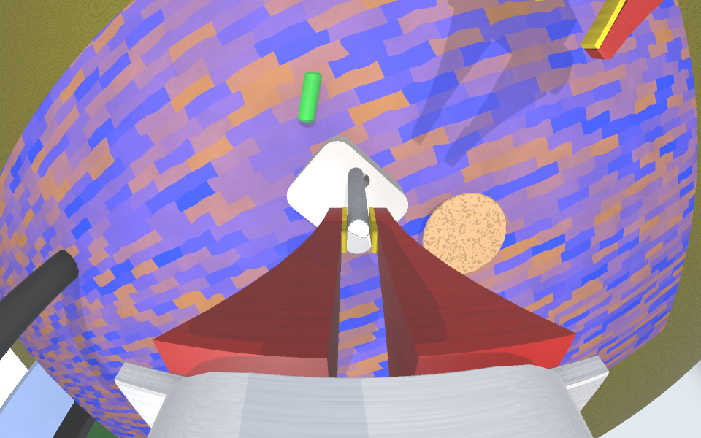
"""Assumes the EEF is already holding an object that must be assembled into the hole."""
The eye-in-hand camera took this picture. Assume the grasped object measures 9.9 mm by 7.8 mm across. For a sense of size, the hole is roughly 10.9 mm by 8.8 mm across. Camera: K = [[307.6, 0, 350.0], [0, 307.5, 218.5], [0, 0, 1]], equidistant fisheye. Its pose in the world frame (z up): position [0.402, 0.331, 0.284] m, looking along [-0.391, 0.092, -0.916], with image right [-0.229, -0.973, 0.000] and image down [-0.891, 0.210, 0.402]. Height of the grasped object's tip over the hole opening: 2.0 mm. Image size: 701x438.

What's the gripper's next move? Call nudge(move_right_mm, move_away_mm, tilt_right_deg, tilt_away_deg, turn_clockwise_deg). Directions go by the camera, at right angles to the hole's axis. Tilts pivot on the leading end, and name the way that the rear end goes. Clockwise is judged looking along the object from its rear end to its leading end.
nudge(3.8, 5.5, 0, -1, 16)
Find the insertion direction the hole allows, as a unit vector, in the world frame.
[0.00, 0.00, -1.00]
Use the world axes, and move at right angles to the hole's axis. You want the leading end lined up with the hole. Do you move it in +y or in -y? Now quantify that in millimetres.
-y, 3 mm
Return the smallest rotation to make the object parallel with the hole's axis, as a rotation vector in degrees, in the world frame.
[0, 1, 0]
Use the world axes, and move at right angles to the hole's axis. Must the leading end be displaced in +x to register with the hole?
no
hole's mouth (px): (361, 180)
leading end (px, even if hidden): (355, 174)
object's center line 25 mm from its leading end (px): (356, 186)
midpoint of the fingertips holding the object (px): (358, 215)
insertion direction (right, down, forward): [0.00, -0.40, 0.92]
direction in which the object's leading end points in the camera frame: [0.00, -0.42, 0.91]
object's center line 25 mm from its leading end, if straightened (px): (356, 185)
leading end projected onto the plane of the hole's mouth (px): (355, 173)
